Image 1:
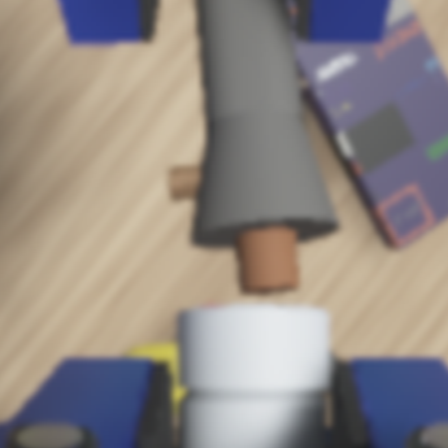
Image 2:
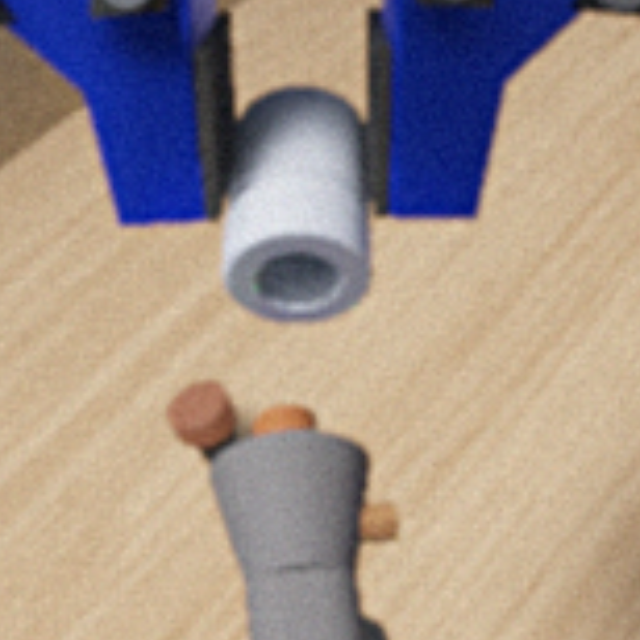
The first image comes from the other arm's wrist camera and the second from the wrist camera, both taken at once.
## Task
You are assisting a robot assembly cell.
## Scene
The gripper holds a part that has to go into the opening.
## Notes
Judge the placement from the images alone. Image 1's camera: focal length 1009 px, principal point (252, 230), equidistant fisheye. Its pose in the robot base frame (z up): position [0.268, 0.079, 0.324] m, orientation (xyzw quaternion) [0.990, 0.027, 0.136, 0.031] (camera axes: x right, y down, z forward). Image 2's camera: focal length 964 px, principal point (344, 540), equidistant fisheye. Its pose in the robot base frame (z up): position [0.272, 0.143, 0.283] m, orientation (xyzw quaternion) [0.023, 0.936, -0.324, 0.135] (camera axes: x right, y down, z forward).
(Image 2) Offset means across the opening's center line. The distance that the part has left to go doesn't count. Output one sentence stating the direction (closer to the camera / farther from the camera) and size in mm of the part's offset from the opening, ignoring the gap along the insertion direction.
The part is 20 mm farther from the camera.
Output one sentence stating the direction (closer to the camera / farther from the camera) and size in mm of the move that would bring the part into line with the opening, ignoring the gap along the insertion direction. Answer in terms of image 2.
Move it 20 mm closer to the camera.
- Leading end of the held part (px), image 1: (270, 290)
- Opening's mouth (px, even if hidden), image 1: (252, 311)
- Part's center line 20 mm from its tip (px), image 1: (254, 128)
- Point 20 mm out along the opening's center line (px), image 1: (252, 114)
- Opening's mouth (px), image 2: (298, 281)
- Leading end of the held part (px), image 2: (285, 420)
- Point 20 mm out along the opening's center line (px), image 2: (295, 453)
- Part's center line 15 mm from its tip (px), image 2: (297, 539)
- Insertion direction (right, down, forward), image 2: [-0.02, -0.90, 0.43]
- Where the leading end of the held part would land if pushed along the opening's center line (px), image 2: (285, 390)
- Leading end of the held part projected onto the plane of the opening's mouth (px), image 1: (270, 325)
